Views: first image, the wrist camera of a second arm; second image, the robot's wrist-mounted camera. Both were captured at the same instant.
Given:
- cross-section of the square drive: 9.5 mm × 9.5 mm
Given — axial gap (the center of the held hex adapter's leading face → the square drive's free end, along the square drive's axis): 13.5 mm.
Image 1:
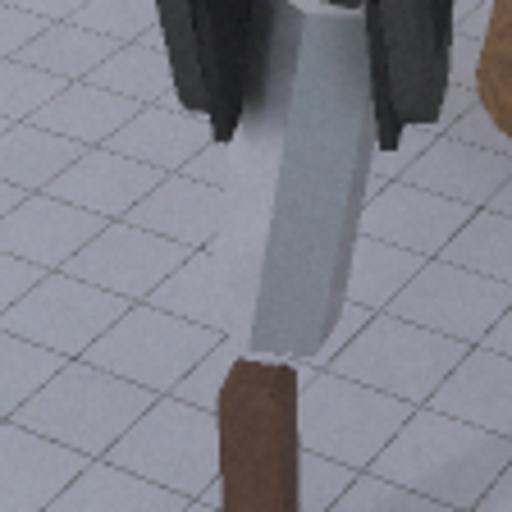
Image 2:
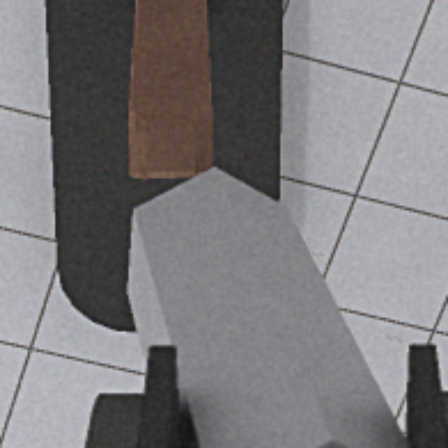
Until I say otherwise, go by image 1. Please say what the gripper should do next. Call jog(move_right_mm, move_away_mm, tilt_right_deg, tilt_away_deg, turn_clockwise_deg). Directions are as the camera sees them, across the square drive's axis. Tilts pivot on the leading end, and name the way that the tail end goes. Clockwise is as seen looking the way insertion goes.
jog(-2.5, 5.3, -10, -3, -5)
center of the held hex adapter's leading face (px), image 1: (272, 319)
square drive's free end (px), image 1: (256, 374)
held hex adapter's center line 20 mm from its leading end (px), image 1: (294, 192)
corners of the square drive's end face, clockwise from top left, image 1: (237, 353), (290, 361), (275, 394), (222, 386)
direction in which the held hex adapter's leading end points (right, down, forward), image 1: [-0.15, 0.86, 0.48]
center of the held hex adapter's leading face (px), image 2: (207, 248)
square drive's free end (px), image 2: (170, 150)
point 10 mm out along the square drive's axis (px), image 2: (170, 196)
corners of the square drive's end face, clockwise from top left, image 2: (135, 120), (204, 119), (204, 179), (136, 180)
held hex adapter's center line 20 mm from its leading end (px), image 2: (243, 345)
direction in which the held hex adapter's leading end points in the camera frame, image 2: [-0.21, -0.25, 0.94]
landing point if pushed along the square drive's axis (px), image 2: (205, 183)
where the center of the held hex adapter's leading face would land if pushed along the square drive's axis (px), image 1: (274, 396)
